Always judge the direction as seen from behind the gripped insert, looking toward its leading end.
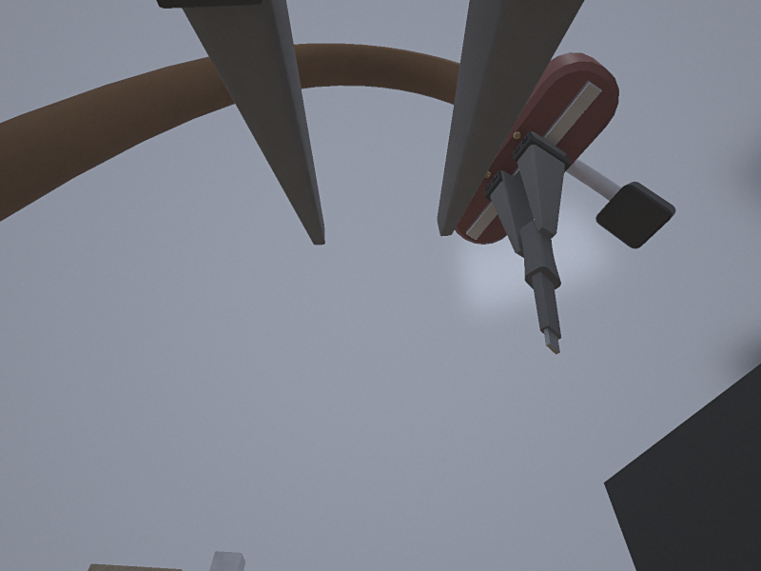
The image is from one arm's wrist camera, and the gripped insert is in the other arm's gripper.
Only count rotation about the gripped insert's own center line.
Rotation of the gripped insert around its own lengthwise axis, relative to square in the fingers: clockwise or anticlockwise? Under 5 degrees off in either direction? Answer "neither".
Anticlockwise
